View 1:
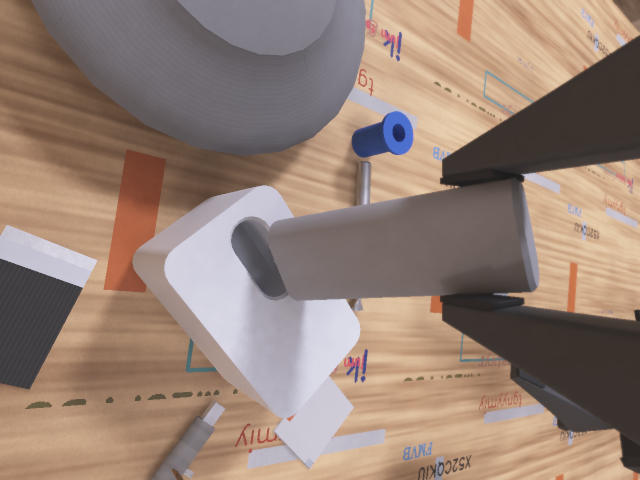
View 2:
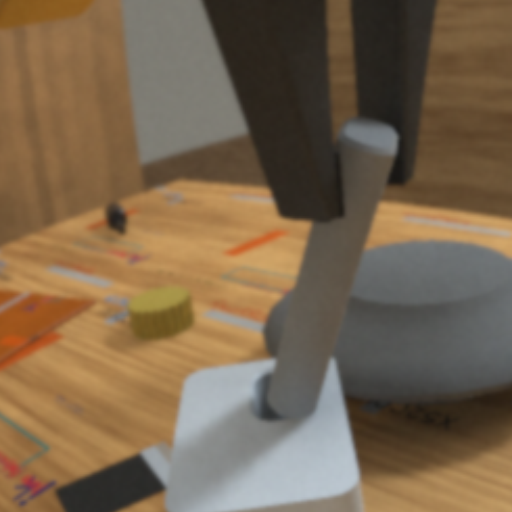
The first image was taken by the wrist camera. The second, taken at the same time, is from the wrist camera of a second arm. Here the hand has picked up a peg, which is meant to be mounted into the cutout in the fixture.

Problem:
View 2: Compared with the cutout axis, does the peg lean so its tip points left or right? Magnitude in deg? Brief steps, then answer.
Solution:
Tip at (295, 389)
50 mm back along its center line: (343, 217)
If it were straight, that would be at (269, 206)
The difference has a component of 70.6 px right
At about 4.26 px/mm, that's 70.6 / 4.26 = 16.6 mm
Its rear end leans asin(16.6 / 50) = 19° that way, so its tip points left
Final answer: Left, 19 degrees

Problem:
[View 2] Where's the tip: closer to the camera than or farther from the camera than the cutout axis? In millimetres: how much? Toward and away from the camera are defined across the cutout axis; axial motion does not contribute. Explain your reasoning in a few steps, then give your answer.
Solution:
View 2: tip at (295, 389), cutout at (277, 391)
View 1: tip at (286, 261), cutout at (264, 259)
Let g be the gap along the axis, d the offset away from view 2's camera, and s the offset to the right in view 2
s ≈ 4.8 mm
In view 2 it looks -0.3 mm out along the axis: 0.87 g + 0.48 d - 0.01 s = -0.3
In view 1 it looks 7.2 mm out along the axis: 0.47 g - 0.62 d + 0.62 s = 7.2
Solving: g = 2.4 mm, d = -5.0 mm
Final answer: Closer, 5.0 mm

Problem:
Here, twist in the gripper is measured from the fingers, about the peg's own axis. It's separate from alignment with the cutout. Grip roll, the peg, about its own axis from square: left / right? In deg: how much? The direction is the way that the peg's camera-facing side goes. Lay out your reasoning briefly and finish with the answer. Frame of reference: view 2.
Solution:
Across its tip, its midline runs from (275, 384) to (314, 394)
Square in the fingers, that would run from (278, 380) to (311, 399)
So it's rolled about 25° right
Final answer: Right, 25 degrees

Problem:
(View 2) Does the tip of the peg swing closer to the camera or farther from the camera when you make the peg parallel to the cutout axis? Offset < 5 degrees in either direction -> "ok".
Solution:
Closer

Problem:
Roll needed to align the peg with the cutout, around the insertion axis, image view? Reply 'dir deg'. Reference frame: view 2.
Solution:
ccw 10
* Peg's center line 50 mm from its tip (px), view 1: (437, 245)
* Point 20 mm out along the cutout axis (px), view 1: (298, 261)
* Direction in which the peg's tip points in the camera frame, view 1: [-0.82, 0.11, 0.56]
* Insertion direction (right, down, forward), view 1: [-0.58, 0.00, 0.81]
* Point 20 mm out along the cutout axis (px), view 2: (266, 325)
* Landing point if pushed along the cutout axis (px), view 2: (296, 397)
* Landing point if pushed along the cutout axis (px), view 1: (283, 260)

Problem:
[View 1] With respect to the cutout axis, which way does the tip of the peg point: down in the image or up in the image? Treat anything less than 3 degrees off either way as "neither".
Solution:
Down

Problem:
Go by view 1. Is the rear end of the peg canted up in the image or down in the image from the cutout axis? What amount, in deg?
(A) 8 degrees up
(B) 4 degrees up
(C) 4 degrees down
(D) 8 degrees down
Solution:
A
